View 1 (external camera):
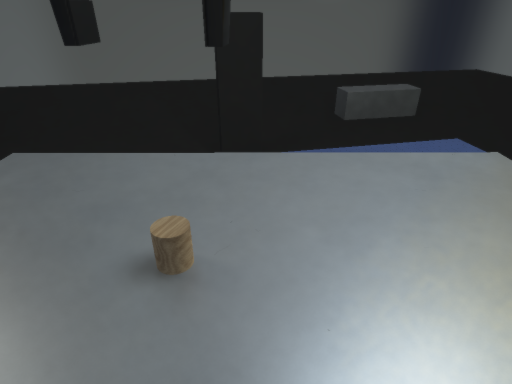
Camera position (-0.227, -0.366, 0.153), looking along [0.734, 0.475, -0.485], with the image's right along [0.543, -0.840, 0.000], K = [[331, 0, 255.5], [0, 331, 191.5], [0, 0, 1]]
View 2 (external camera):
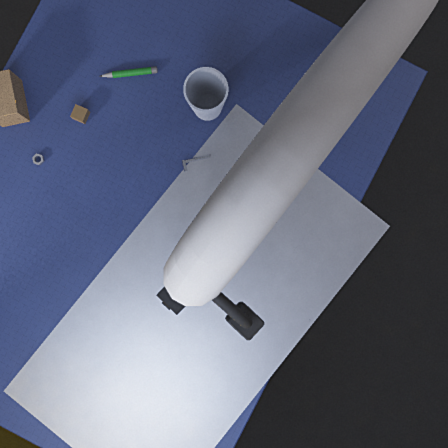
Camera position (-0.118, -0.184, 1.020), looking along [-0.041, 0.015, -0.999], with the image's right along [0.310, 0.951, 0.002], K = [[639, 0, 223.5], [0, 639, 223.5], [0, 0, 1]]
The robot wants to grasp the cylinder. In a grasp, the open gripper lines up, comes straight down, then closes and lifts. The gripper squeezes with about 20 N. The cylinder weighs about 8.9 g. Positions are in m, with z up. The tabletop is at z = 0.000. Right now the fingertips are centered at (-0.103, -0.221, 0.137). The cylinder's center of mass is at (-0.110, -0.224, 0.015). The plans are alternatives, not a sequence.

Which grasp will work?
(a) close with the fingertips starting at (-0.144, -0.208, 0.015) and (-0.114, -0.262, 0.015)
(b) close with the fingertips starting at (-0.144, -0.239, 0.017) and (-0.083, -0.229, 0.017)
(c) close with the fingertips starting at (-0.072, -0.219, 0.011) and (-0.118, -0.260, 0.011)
(b)

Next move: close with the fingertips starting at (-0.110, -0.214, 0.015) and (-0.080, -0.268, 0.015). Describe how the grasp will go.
A finger hits the cylinder on the way in.

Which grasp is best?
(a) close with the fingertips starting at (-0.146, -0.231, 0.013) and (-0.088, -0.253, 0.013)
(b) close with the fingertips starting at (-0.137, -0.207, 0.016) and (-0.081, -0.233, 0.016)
(b)

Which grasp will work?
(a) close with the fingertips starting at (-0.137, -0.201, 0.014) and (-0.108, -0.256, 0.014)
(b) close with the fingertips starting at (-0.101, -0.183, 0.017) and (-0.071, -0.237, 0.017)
(a)

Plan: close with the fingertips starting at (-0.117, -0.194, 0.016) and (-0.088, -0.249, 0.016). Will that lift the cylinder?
Yes.

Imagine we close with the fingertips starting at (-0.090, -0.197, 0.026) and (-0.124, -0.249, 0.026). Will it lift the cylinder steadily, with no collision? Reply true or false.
true

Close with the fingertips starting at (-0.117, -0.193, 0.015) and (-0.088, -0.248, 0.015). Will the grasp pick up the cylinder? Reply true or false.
true
